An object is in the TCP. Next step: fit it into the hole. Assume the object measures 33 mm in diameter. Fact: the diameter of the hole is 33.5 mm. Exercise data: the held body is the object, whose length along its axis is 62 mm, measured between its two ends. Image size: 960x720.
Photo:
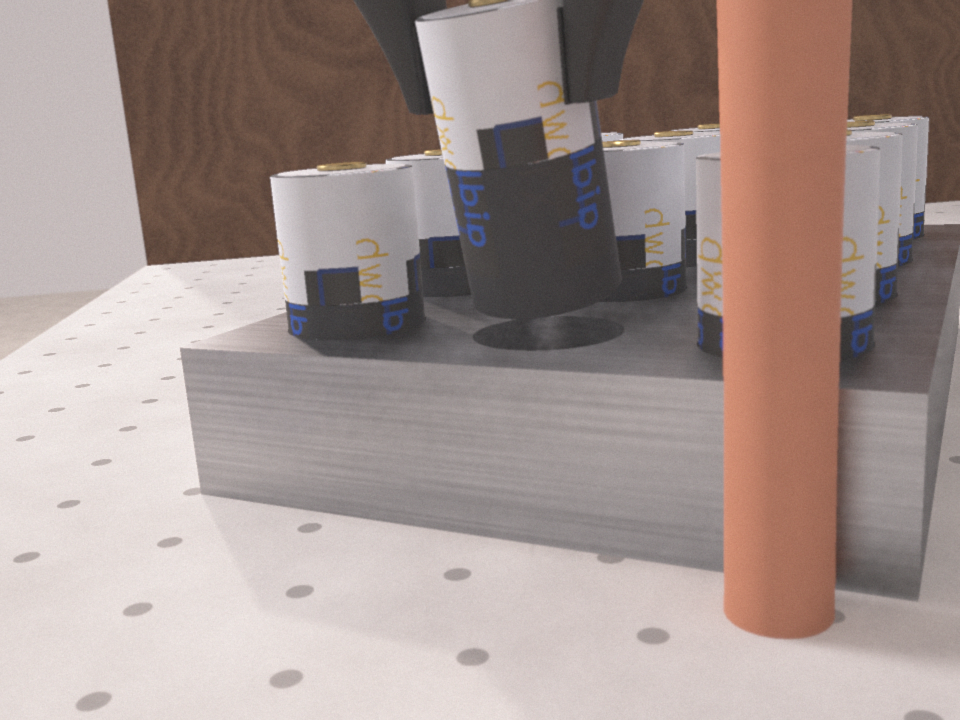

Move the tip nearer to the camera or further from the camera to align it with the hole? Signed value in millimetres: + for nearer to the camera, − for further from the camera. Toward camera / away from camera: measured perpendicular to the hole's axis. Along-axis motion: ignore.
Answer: +3

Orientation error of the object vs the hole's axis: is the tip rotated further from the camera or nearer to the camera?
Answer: further

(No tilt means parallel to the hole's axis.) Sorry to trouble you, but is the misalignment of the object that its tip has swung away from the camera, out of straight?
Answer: Yes

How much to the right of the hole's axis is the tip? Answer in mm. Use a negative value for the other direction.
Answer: 0

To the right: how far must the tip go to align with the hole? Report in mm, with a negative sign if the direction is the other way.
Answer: 0

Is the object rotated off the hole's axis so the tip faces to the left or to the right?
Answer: right
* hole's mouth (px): [548, 332]
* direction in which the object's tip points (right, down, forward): [0.19, 0.90, 0.39]
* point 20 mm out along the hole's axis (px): [543, 241]
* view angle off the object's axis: 70°
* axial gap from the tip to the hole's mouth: 9 mm
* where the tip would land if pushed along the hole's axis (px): [548, 329]
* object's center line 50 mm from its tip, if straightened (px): [534, 54]
